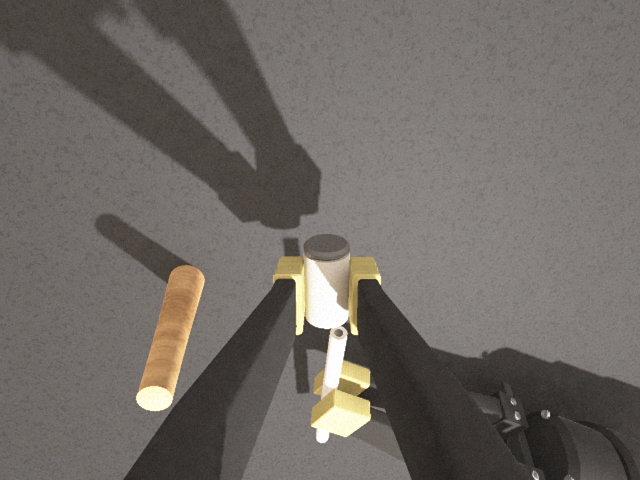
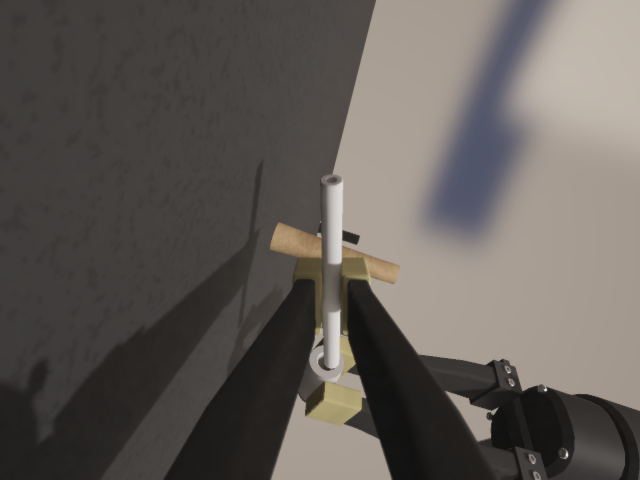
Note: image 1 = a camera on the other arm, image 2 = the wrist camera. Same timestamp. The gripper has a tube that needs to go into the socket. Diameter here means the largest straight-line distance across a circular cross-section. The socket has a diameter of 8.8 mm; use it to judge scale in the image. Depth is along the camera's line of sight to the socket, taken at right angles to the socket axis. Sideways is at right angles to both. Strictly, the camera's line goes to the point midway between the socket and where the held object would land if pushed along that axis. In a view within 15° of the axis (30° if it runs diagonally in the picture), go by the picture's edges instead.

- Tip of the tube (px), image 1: (338, 332)
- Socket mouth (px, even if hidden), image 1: (326, 314)
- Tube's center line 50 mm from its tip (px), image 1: (328, 395)
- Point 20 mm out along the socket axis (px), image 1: (327, 353)
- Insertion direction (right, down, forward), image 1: [-0.01, -0.89, -0.45]
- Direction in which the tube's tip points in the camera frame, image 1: [0.07, -0.75, -0.66]
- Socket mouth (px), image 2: (326, 361)
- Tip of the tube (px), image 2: (331, 361)
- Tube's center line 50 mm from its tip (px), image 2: (331, 283)
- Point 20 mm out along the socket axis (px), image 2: (337, 339)
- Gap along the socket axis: 8.8 mm
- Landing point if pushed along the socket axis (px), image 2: (326, 370)
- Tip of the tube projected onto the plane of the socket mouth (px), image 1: (338, 315)
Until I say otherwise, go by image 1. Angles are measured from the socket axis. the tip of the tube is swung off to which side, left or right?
right
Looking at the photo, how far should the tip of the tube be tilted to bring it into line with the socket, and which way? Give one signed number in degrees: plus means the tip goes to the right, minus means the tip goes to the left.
-5°
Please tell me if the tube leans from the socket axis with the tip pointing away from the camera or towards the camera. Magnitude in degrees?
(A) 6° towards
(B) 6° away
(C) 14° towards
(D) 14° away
C
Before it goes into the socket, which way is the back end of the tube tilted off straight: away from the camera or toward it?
The back end is tilted 14° away from the camera.
